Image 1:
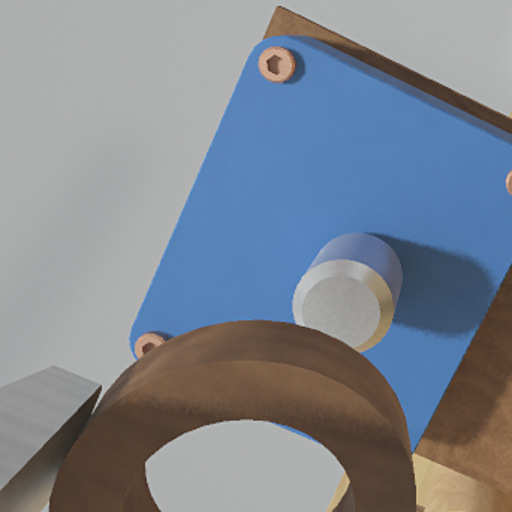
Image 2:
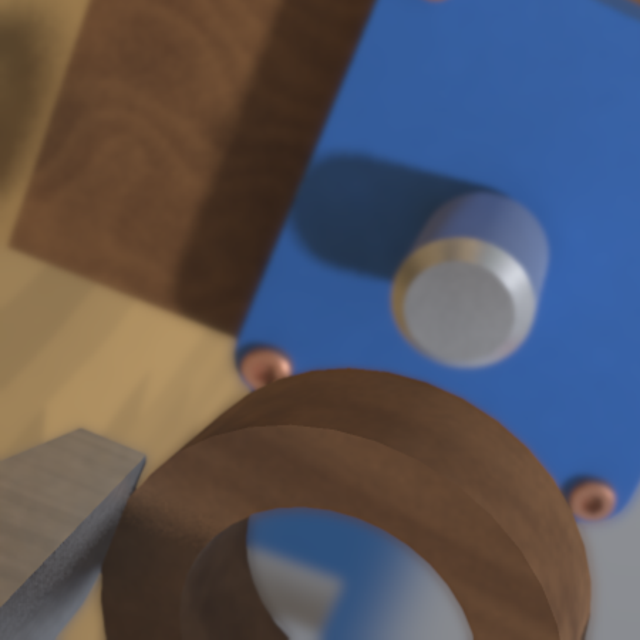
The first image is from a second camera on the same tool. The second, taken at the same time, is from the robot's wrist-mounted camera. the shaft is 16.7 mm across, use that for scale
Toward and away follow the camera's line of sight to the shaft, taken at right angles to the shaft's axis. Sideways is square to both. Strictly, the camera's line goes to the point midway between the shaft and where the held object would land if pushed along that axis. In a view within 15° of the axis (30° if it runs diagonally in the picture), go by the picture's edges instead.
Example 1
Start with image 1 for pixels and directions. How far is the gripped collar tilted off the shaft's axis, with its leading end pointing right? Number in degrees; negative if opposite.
-10

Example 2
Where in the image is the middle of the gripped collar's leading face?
x=253, y=462

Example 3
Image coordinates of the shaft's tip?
x=341, y=312

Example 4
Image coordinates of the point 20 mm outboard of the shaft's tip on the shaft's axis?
x=313, y=373

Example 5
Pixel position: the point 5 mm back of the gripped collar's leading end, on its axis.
x=245, y=496

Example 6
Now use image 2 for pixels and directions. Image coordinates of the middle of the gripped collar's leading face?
x=379, y=567

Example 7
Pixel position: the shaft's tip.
x=459, y=312

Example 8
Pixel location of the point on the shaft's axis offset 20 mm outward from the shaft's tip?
x=418, y=409

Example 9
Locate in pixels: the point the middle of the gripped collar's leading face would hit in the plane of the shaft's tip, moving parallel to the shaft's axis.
x=475, y=317

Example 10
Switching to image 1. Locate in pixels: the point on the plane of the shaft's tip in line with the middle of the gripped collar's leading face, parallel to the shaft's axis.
x=329, y=308
